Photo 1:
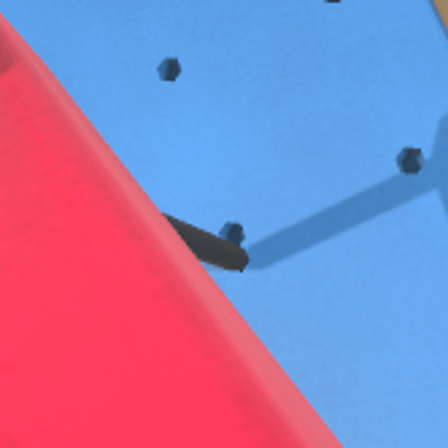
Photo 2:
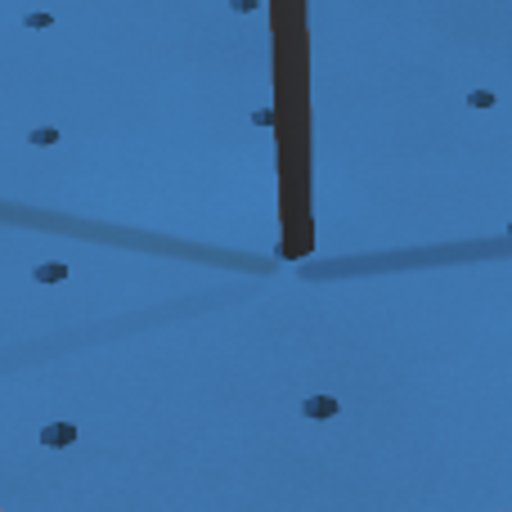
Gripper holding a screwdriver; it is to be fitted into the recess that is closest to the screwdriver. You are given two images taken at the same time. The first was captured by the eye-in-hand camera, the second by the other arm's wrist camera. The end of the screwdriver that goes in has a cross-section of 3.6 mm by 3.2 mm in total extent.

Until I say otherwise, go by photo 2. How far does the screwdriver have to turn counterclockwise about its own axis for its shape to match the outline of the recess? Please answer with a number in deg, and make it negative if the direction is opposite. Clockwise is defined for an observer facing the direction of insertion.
-4
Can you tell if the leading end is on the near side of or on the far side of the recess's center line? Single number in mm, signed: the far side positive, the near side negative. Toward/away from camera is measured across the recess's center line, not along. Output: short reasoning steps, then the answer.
Photo 2: leading end at x=297, y=249, recess at x=290, y=250
Photo 1: leading end at x=237, y=259, recess at x=231, y=235
Let g be the gap along the axis, d the offset away from photo 2's camera, and s the offset to the right in photo 2
s ≈ 0.7 mm
In photo 2 it looks 0.1 mm out along the axis: 0.8 g + 0.6 d = 0.1
In photo 1 it looks 2.6 mm across the axis (down is positive): -0.76 d - 0.65 s = 2.6
Solving: g = 3.1 mm, d = -4.0 mm
So: -4.0
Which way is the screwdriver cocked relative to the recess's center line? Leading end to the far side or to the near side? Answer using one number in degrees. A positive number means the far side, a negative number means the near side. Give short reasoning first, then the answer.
If it were straight, the screwdriver would be seen about 53° from end-on
It's seen about 53° from end-on
Its rear end leans 53 - 53 = 0°
So: 0
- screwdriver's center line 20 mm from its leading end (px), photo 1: x=181, y=237
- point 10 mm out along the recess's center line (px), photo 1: x=205, y=223
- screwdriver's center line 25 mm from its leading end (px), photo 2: x=290, y=40
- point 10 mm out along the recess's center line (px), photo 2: x=287, y=171
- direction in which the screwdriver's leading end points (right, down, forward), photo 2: [-0.01, 0.83, 0.56]
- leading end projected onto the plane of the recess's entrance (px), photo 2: x=298, y=273
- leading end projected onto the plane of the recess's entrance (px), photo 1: x=244, y=262
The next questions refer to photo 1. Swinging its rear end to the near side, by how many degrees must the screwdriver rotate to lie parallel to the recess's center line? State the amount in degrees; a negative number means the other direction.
0
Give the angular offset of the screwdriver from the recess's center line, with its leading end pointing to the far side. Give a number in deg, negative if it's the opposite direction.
0
